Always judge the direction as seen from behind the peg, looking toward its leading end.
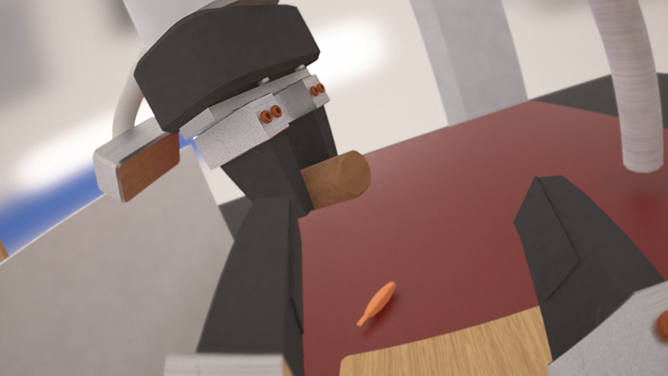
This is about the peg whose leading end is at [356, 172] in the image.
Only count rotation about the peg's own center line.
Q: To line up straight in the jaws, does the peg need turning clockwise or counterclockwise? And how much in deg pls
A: clockwise, 5°
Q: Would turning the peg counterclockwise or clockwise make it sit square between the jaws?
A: clockwise
